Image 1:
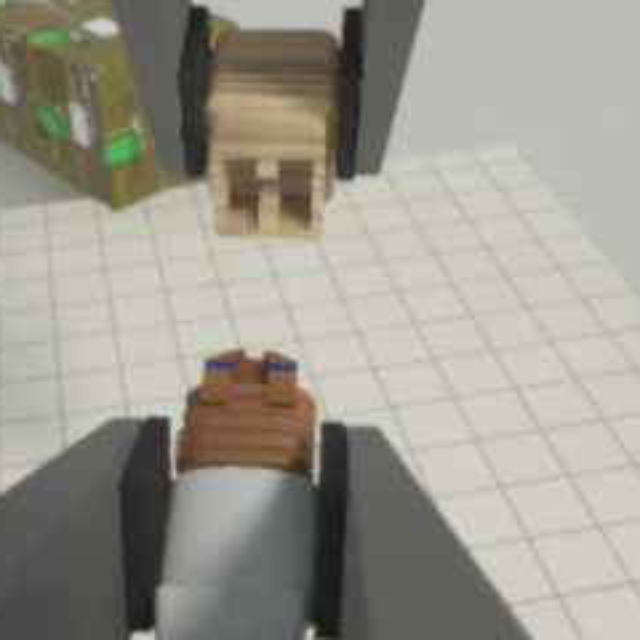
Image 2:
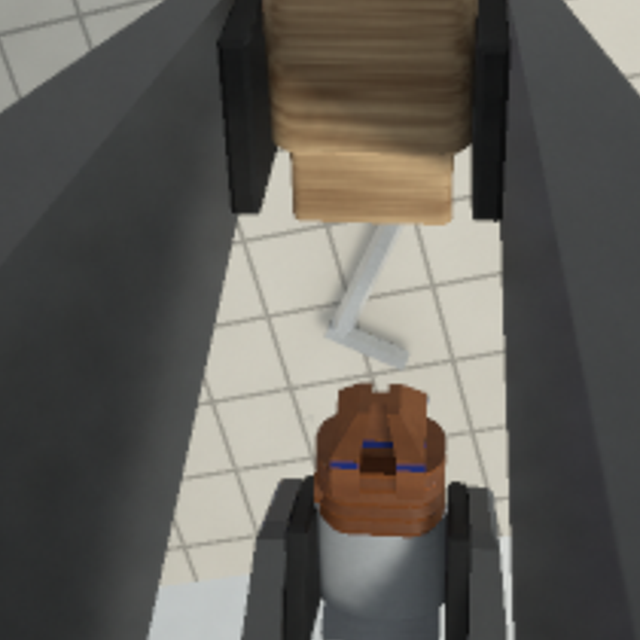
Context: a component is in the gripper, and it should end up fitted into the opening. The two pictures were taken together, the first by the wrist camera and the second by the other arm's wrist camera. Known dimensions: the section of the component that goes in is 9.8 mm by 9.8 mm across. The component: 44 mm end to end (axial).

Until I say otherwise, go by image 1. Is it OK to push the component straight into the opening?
Yes. It's lined up and straight, so push it straight in.
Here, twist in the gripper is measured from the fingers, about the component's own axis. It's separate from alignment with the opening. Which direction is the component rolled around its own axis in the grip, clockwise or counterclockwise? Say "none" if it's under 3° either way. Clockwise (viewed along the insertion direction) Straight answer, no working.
none
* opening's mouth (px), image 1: (267, 196)
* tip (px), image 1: (254, 363)
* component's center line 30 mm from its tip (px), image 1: (234, 604)
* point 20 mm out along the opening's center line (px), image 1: (258, 310)
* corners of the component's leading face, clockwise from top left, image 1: (234, 349), (273, 350), (274, 376), (235, 375)
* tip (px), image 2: (379, 397)
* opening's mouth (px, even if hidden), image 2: (376, 177)
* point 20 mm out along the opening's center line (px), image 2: (379, 341)
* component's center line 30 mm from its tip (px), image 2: (382, 585)
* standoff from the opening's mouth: 27.9 mm
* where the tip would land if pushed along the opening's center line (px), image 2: (376, 176)
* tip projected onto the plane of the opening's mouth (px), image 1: (268, 197)
